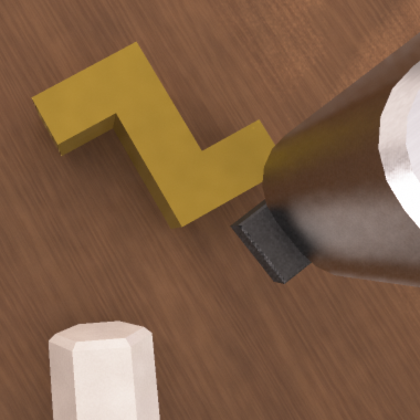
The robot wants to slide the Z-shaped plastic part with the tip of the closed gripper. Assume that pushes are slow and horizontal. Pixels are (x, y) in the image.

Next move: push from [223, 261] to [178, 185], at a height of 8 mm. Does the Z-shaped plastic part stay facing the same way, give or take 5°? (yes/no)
yes
